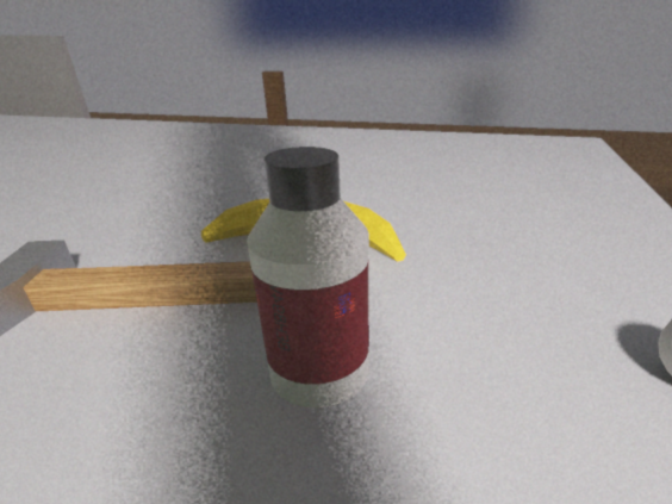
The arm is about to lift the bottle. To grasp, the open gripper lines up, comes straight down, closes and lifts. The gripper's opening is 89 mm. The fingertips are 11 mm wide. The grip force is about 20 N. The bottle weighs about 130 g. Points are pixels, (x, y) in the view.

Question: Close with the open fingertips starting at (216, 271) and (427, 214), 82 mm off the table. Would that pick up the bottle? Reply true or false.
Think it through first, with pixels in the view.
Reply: Way in: clear.
The fingers overlap it by 8 mm from their tips.
They meet a corner or a slope.
That's too steep for friction to hold.
Answer: false
